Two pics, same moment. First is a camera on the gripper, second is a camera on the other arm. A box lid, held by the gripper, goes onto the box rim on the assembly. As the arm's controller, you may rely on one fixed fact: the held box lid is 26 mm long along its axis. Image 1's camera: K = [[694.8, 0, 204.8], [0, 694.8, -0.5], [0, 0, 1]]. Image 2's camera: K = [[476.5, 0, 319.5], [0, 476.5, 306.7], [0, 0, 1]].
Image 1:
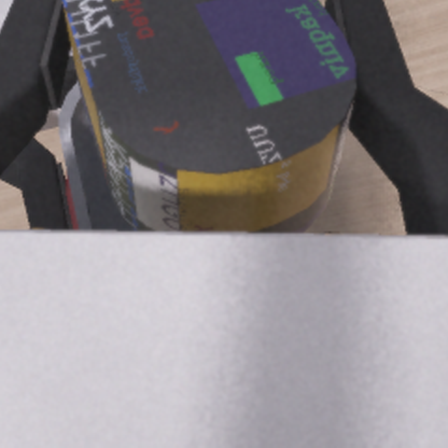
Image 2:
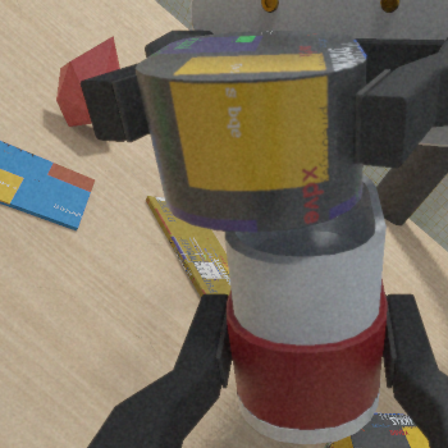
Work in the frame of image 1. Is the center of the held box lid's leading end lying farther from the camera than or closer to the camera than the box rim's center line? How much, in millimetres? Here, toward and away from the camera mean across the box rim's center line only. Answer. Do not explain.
farther, 3.6 mm
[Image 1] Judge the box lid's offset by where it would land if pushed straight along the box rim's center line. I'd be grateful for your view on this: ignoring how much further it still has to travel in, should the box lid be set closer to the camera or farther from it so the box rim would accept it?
closer
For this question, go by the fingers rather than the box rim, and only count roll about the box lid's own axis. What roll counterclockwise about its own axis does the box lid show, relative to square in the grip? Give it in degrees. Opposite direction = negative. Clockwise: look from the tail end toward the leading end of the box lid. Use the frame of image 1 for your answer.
21
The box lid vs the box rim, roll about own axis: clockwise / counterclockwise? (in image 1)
counterclockwise
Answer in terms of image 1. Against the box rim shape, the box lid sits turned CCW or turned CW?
CCW
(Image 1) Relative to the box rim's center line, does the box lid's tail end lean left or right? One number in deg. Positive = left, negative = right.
-1
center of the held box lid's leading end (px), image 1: (199, 110)
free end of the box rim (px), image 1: (161, 157)
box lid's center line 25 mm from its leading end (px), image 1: (198, 17)
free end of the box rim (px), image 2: (306, 205)
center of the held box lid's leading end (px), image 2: (268, 171)
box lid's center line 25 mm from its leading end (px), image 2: (258, 52)
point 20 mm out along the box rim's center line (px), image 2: (305, 122)
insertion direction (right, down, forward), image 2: [0.00, 0.81, 0.59]
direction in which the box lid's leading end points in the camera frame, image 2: [0.02, 0.81, 0.59]
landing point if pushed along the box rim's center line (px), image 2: (271, 208)
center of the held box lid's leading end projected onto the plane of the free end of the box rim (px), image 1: (200, 138)
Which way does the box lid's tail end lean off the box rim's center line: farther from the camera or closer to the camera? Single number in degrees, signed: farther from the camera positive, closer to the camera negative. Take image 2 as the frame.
0
